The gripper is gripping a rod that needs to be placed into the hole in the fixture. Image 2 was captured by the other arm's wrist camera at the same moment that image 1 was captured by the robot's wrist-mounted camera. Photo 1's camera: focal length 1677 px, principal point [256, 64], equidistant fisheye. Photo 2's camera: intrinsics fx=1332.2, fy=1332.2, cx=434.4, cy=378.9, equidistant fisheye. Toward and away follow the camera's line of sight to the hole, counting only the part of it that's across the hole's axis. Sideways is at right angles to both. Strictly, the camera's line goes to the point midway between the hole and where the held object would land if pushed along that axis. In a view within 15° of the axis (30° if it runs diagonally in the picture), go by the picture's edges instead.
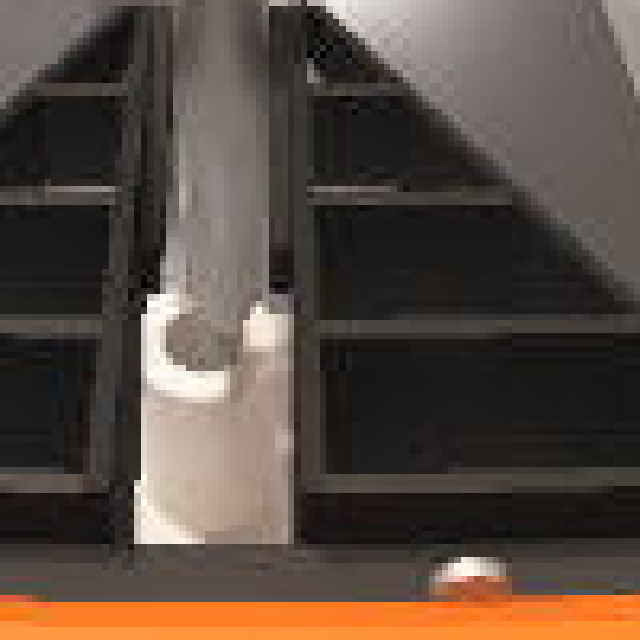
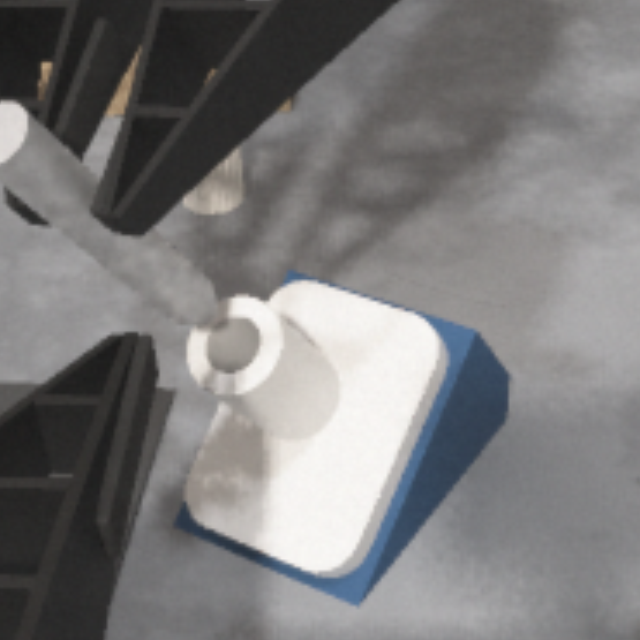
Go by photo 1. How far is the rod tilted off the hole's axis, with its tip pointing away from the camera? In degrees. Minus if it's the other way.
1
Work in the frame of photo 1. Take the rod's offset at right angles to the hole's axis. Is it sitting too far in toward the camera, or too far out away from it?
Too far in toward the camera
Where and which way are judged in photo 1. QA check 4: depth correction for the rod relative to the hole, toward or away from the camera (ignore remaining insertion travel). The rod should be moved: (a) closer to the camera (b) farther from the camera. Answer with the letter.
b
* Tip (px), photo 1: [225, 311]
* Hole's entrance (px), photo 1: [204, 339]
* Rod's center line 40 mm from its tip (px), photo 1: [220, 38]
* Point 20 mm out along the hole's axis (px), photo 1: [200, 220]
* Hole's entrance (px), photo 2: [232, 344]
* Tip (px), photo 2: [202, 310]
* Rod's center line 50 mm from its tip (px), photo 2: [36, 167]
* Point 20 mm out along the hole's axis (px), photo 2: [177, 300]
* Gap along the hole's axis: 8.0 mm
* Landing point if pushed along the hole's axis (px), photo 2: [223, 327]
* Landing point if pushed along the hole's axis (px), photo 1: [226, 356]
